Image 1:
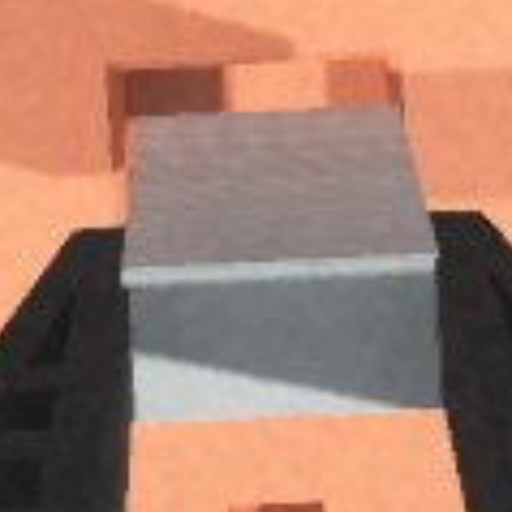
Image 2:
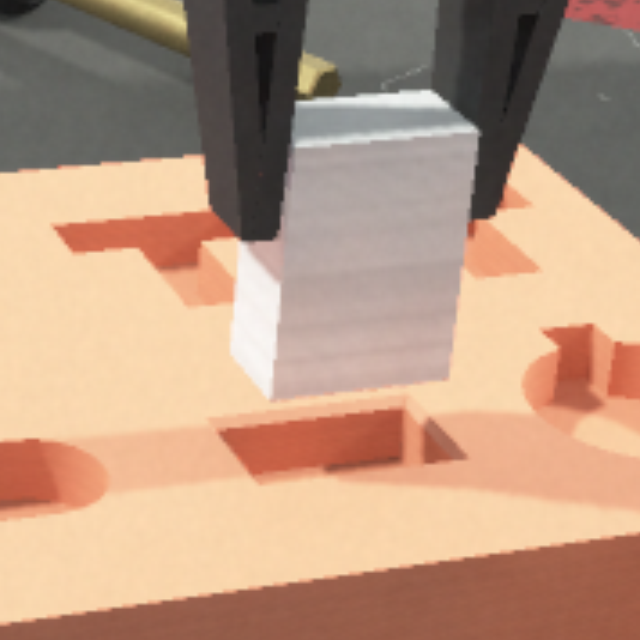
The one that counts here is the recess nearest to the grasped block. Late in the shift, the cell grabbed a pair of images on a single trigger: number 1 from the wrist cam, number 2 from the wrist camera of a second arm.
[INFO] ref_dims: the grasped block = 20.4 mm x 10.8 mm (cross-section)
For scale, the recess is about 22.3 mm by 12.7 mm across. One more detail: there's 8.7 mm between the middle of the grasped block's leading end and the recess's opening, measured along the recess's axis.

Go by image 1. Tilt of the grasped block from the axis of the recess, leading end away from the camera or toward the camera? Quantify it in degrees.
0 deg
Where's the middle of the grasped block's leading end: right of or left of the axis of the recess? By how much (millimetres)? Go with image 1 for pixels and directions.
right, 0.9 mm
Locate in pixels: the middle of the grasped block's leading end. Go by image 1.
[270, 174]
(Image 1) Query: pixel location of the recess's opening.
[257, 141]
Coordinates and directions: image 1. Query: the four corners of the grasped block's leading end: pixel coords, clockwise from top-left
[136, 115], [398, 102], [403, 233], [145, 245]
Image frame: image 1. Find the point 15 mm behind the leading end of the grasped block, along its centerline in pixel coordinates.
[277, 253]
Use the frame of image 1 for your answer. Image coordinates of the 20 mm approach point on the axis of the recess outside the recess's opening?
[263, 239]
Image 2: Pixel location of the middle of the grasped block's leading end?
[338, 369]
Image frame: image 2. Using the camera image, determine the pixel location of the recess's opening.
[336, 438]
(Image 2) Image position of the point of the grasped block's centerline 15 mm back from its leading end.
[352, 240]
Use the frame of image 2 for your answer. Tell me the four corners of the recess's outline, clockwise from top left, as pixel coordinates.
[217, 421], [405, 398], [457, 455], [263, 480]
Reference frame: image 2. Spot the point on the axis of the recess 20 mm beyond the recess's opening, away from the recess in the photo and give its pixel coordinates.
[354, 269]
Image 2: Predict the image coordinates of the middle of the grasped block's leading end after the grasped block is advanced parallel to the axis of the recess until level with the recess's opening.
[330, 441]
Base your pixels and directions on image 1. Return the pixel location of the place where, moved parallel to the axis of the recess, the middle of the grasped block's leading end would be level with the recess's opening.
[267, 135]
